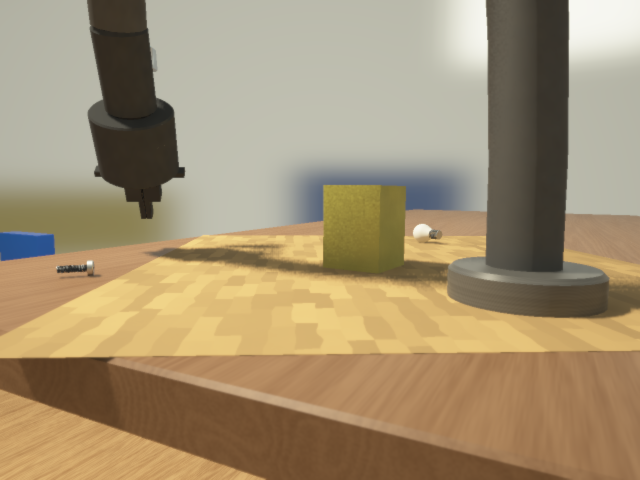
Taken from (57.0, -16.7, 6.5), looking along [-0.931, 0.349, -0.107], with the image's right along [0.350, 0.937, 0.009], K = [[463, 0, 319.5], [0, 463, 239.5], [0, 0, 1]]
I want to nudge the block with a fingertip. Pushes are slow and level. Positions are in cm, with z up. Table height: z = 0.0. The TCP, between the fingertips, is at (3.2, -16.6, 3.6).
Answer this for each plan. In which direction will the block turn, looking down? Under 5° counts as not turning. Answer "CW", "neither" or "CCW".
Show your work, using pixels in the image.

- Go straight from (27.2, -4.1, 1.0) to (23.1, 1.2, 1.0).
Center of mass: (365, 226)
Path: (338, 268) to (378, 257)
Looking along the push, its line passes 1.8 cm right of the center of mass.
Pushing on the right turns it counterclockwise.
Answer: CCW
